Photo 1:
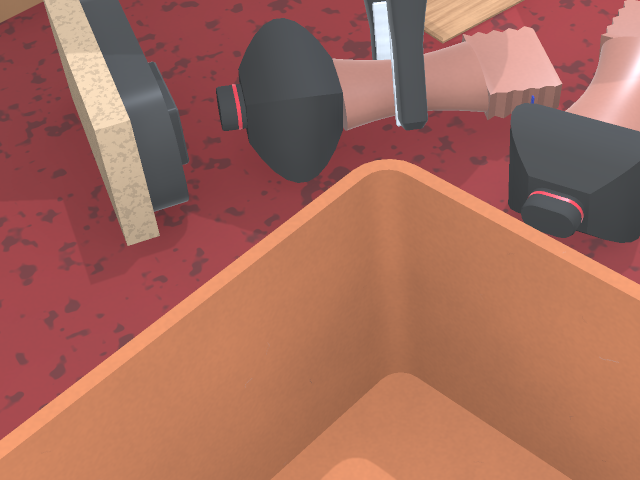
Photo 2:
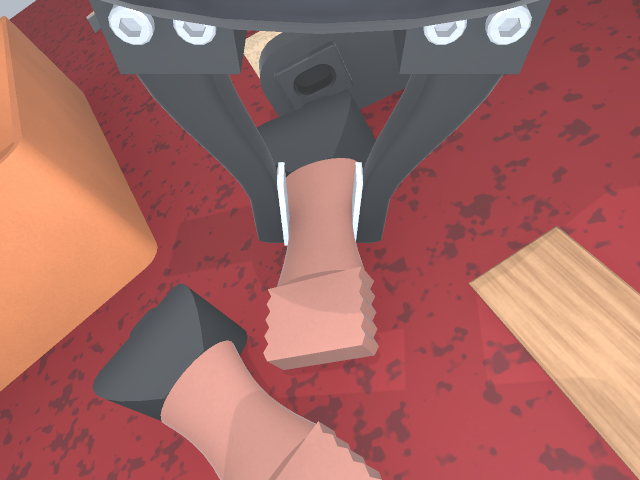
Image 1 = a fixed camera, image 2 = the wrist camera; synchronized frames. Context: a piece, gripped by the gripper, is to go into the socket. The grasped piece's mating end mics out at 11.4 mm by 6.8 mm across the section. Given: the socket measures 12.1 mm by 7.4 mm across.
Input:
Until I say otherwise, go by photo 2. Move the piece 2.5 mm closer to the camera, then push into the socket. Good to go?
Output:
Not yet. Swing the piece's rear end 8.9° right and 6.3° closer to the camera, pivoting on its leading end. Roll it 2.2° clockwise, as seen from its rear end. Then make that move, and slide it straight in.
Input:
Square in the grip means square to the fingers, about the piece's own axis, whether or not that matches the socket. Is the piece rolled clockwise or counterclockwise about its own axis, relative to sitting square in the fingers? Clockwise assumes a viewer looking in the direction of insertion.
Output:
counterclockwise
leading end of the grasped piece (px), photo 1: (219, 109)
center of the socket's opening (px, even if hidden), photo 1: (172, 111)
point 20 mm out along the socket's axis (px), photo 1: (259, 85)
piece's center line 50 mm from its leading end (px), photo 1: (442, 80)
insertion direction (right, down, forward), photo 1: [-0.93, 0.31, -0.19]
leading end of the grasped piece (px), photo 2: (319, 107)
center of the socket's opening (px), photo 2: (314, 81)
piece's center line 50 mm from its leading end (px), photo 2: (319, 256)
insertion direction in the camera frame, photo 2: [-0.13, -0.75, 0.65]
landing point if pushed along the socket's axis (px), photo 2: (315, 88)
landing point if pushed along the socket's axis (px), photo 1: (175, 122)
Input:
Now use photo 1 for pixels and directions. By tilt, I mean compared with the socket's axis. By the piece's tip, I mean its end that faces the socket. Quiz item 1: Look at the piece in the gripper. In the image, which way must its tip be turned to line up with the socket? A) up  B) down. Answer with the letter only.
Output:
B
